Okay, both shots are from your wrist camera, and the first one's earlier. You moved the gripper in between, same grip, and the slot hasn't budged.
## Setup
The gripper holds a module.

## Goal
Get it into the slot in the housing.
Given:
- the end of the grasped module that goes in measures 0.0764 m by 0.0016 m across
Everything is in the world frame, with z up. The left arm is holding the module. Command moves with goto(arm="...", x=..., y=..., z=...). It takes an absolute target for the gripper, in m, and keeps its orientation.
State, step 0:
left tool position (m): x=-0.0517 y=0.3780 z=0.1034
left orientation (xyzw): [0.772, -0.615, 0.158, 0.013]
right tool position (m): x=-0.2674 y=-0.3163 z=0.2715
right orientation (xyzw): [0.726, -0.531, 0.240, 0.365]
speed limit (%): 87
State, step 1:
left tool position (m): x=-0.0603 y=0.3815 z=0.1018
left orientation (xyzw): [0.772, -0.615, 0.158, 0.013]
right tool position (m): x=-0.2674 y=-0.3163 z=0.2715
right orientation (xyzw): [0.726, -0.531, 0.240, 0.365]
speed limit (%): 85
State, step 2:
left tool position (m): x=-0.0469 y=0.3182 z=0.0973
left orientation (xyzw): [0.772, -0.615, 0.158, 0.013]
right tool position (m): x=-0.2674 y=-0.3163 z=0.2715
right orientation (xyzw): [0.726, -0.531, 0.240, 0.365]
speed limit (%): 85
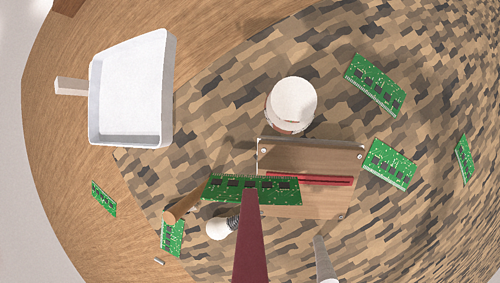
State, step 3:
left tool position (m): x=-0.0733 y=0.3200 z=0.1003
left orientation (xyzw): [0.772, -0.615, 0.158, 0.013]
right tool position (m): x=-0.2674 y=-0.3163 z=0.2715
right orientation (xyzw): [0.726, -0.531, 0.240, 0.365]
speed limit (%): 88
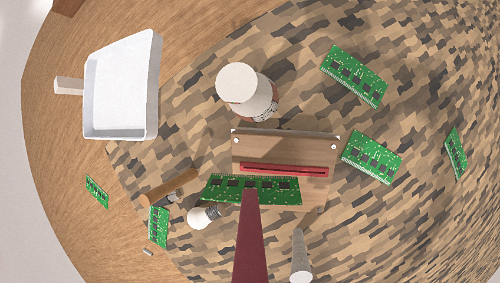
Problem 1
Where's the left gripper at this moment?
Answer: x=-0.0733 y=0.3200 z=0.1003

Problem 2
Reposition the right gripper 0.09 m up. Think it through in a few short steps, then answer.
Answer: Now at x=-0.2674 y=-0.3163 z=0.2715
Move by x=0.0000 y=0.0000 z=0.0900
x: -0.2674 + 0.0000 = -0.2674
y: -0.3163 + 0.0000 = -0.3163
z: 0.2715 + 0.0900 = 0.3615
So: goto(arm="right", x=-0.2674, y=-0.3163, z=0.3615)
